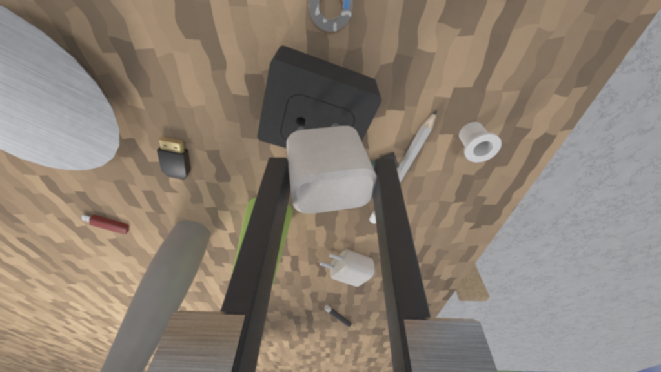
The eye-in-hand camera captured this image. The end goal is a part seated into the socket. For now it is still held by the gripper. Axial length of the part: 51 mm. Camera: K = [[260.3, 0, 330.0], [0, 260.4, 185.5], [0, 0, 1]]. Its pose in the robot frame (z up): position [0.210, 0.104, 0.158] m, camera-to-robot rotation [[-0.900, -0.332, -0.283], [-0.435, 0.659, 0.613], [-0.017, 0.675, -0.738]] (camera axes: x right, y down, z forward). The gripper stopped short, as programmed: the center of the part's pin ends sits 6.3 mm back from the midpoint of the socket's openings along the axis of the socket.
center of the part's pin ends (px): x=318, y=128
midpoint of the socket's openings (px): x=316, y=126
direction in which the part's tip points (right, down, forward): [-0.17, -0.70, 0.70]
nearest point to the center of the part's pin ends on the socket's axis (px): x=316, y=132
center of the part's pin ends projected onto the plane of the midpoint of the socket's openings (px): x=318, y=122

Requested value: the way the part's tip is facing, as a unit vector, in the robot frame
[0.19, 0.04, -0.98]

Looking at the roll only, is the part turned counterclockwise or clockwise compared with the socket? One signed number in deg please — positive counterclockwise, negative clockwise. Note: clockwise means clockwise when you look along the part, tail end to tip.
19

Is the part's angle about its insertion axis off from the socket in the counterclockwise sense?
Yes.

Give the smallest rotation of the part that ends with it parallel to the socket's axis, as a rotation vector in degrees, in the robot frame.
[-2, 11, 0]

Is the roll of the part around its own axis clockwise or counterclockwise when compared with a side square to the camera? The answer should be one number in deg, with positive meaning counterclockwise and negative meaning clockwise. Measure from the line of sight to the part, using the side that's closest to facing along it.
-10

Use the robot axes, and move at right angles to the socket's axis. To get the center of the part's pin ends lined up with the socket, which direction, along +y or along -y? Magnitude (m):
0.0029 m +y

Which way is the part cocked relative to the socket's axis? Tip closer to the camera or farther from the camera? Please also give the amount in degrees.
1° closer

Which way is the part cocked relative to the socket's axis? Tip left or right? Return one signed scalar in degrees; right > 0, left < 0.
-11

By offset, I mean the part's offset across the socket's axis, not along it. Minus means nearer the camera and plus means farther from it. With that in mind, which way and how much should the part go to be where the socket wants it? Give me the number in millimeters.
+2.8 mm

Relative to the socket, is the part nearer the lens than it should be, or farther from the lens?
Nearer
